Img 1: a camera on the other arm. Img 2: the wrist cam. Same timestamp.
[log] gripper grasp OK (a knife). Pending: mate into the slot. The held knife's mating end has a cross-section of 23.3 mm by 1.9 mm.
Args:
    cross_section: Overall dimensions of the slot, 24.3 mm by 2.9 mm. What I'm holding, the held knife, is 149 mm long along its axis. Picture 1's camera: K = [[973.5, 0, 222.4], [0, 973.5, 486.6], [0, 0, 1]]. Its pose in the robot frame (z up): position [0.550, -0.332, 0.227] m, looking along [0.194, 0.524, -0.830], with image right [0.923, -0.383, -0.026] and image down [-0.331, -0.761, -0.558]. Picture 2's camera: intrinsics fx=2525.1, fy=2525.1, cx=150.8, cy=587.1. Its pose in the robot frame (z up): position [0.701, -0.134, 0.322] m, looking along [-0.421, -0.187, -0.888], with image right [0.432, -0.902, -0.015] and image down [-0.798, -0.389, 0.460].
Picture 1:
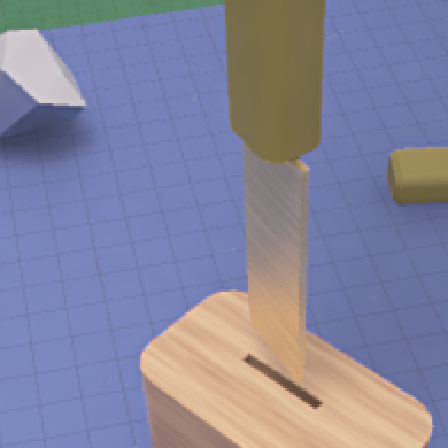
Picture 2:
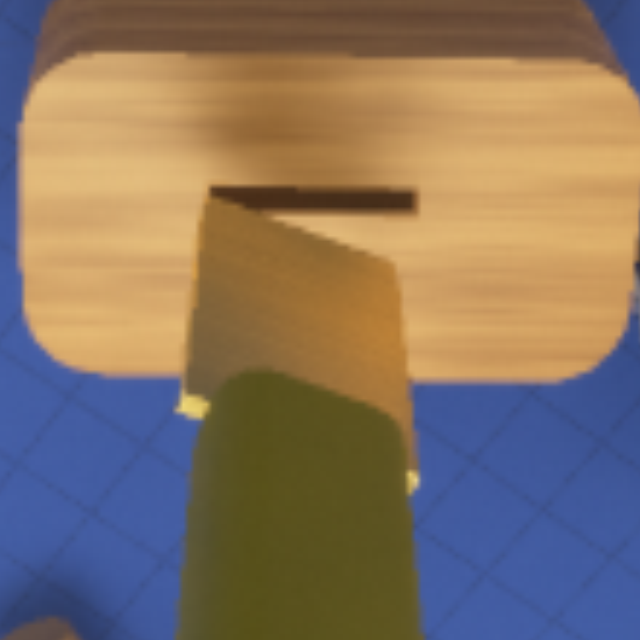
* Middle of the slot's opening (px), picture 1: (282, 380)
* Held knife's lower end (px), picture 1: (276, 352)
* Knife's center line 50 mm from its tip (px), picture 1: (274, 181)
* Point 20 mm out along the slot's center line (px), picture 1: (284, 325)
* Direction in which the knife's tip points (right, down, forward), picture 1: [0.05, 0.58, 0.81]
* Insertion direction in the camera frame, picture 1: [0.03, 0.56, 0.83]
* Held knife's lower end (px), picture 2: (298, 231)
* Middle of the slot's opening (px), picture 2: (312, 200)
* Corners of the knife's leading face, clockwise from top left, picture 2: (206, 193), (393, 261), (389, 269), (203, 201)
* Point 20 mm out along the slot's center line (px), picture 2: (319, 259)
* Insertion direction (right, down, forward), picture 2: [0.01, -0.46, 0.89]
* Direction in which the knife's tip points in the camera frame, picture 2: [0.05, -0.45, 0.89]
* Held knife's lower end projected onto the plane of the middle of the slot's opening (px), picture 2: (295, 204)
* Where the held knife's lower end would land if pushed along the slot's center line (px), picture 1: (275, 377)
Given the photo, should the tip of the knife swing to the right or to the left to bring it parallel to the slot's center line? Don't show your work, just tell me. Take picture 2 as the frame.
Left
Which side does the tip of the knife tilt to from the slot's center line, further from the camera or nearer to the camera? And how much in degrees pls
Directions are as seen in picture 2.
Further, 1°
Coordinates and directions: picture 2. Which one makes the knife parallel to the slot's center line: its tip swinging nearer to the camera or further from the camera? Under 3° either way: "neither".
neither
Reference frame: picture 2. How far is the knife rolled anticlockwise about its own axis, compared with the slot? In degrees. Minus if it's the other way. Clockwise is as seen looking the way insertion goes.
-19
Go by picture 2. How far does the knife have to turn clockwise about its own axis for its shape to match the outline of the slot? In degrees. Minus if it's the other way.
-19
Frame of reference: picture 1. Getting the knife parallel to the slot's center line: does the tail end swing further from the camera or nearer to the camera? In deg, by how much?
Nearer, 2°
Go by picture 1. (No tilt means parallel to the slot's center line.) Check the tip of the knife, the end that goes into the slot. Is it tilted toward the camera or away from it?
Toward the camera
